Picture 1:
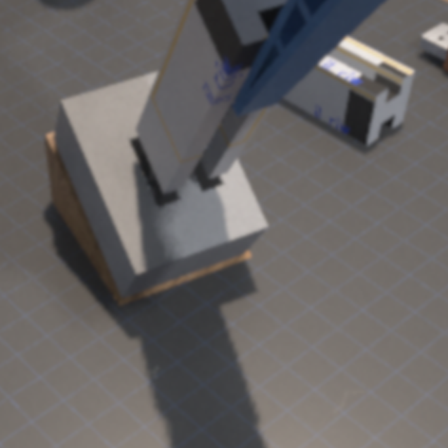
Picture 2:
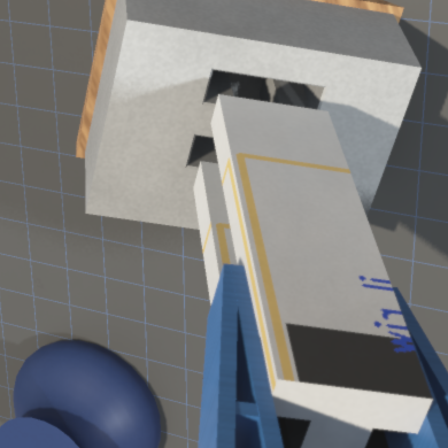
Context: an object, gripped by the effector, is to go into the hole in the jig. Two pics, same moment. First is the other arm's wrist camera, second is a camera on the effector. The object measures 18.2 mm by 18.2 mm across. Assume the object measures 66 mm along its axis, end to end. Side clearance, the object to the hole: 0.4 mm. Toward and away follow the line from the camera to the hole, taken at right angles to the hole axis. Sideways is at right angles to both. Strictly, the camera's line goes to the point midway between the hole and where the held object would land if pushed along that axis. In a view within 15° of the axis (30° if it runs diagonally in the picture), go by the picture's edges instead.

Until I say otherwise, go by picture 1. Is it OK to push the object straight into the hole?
Yes. It's lined up and straight, so push it straight in.
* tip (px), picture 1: (181, 151)
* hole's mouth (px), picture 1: (176, 162)
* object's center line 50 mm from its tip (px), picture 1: (241, 37)
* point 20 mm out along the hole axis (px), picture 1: (195, 125)
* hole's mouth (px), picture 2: (255, 128)
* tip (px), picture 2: (259, 150)
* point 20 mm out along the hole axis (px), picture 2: (271, 194)
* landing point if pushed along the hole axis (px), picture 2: (254, 129)
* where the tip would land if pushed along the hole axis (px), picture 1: (175, 162)
